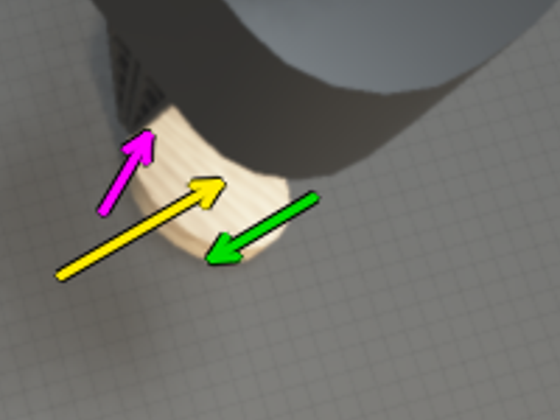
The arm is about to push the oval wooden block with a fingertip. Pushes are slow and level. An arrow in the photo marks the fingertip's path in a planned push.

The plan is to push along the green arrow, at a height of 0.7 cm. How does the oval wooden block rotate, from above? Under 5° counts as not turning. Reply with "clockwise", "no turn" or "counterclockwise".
clockwise
